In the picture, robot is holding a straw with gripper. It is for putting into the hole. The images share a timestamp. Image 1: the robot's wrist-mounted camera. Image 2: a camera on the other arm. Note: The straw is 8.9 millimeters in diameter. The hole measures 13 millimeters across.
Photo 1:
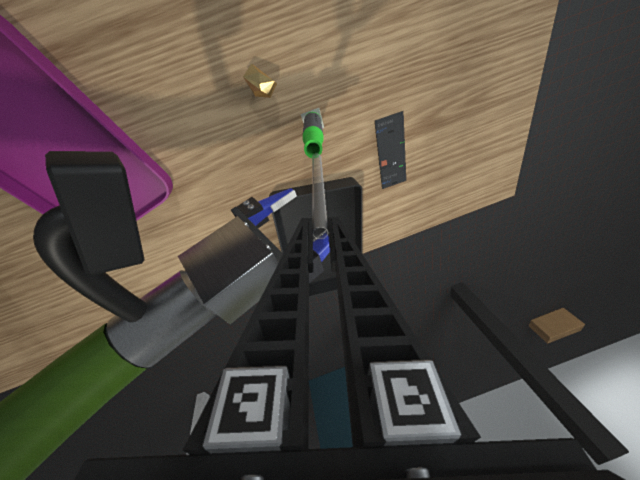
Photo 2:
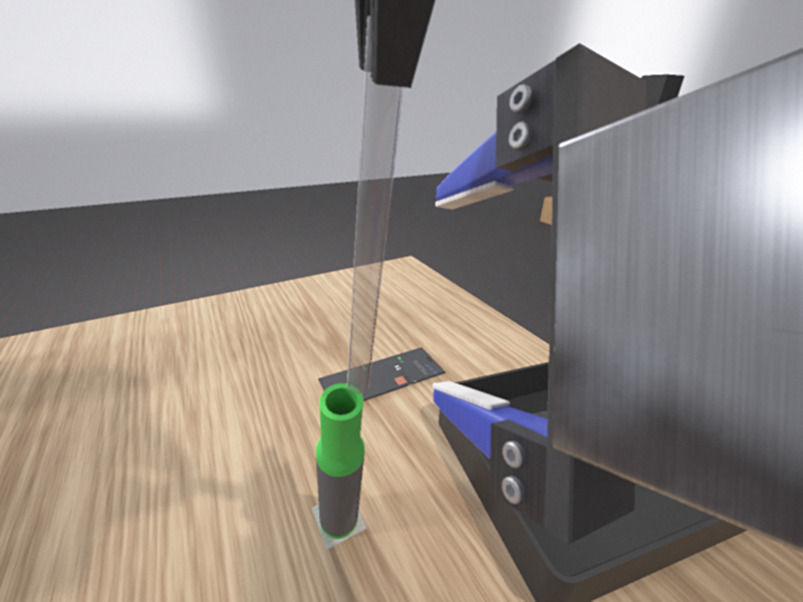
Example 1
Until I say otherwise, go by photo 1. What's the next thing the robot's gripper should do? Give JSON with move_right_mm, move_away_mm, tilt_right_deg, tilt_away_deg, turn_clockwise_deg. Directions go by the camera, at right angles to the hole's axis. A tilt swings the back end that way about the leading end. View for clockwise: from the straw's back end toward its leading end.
{"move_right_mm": -3.0, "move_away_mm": -6.9, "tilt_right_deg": 0, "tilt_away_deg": -1, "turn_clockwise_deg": 0}
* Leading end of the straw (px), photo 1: [316, 158]
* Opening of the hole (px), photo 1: [313, 149]
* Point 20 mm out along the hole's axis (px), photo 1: [313, 156]
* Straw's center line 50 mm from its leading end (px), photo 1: [317, 181]
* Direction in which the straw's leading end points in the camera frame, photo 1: [-0.03, -0.63, 0.78]
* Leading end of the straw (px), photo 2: [358, 385]
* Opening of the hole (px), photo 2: [341, 401]
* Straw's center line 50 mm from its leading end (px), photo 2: [366, 286]
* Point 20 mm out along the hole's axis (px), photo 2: [342, 368]
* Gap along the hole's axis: 4.9 mm
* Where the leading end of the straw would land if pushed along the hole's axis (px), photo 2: [357, 392]
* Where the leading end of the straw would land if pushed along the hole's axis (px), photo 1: [316, 156]
